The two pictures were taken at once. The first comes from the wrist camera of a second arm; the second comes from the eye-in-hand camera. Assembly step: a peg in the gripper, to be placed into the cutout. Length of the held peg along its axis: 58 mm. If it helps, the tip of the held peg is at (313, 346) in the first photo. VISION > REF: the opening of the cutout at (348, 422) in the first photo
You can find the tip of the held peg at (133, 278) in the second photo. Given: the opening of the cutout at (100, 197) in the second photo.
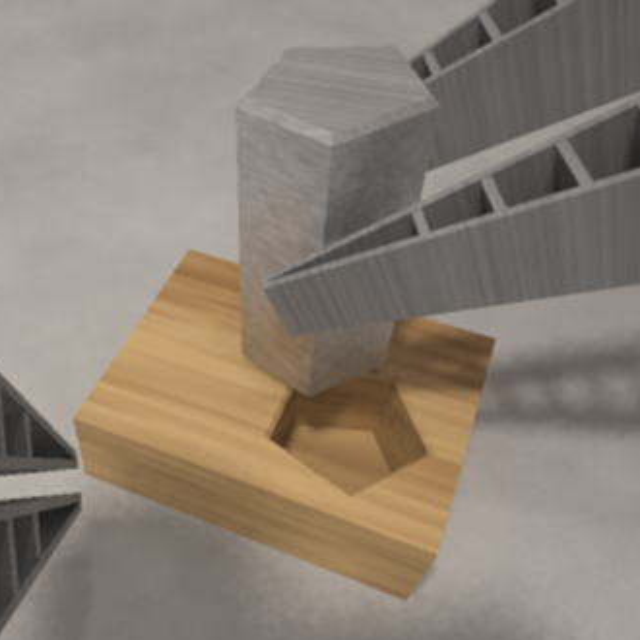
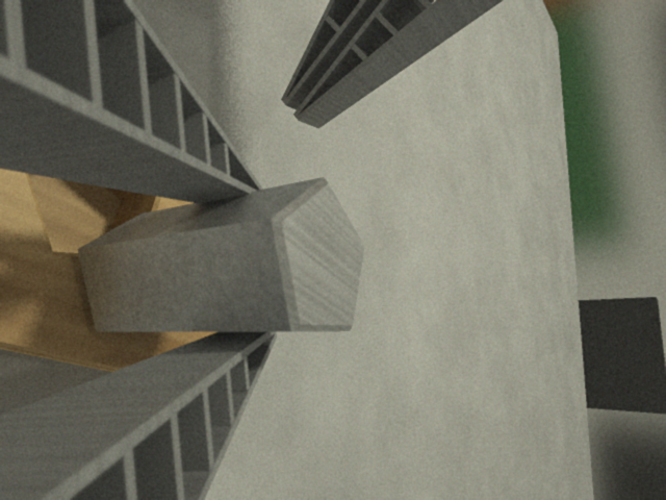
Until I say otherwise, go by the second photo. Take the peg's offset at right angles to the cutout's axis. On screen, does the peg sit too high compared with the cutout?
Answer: No
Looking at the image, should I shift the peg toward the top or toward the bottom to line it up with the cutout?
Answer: Shift it toward the top of the image.
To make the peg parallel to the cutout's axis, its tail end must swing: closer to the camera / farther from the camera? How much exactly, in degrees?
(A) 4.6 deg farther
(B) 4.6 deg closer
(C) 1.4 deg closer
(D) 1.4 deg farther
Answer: B
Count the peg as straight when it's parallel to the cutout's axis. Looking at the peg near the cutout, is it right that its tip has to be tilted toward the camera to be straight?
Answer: No
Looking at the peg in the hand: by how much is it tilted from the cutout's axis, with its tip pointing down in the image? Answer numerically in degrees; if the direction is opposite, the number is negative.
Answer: -2.4
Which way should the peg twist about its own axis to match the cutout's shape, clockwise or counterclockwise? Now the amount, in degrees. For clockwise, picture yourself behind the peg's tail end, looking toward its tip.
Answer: 3.4 deg counterclockwise
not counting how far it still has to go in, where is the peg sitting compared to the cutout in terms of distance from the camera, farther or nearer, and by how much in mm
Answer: farther, 1 mm
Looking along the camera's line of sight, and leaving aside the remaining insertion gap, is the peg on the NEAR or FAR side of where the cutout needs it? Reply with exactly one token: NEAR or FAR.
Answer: FAR
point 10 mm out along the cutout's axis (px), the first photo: (358, 392)
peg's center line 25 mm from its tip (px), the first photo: (321, 255)
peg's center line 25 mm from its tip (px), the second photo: (204, 271)
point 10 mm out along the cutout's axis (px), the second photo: (122, 189)
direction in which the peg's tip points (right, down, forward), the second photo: [-0.85, 0.09, 0.52]
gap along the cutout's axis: 2 mm
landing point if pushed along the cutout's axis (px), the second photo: (130, 278)
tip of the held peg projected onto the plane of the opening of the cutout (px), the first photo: (312, 351)
